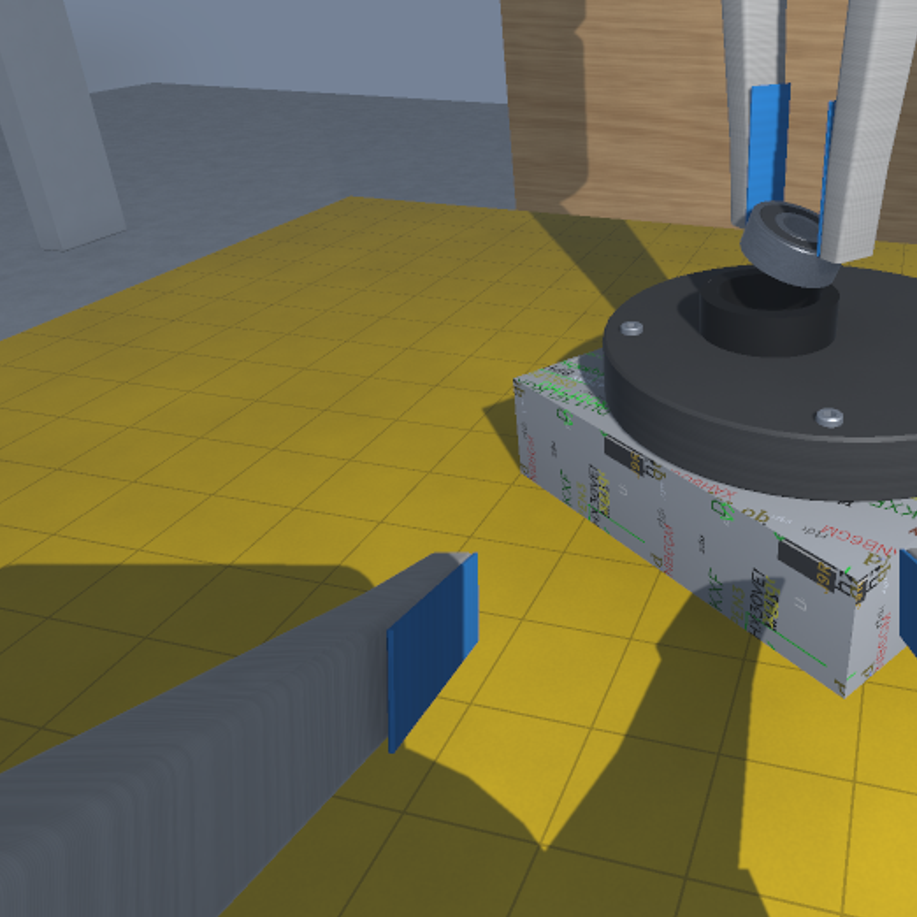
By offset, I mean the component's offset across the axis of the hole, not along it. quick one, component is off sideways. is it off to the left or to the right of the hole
to the right
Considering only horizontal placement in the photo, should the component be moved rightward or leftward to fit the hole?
It should be moved leftward.
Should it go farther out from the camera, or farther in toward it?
Farther in toward the camera, 5.6 mm.
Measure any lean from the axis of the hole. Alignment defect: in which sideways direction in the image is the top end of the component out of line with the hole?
Right
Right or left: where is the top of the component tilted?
right
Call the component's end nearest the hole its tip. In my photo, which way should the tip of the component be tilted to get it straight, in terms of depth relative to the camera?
Toward the camera
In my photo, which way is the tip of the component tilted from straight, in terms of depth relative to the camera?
Away from the camera
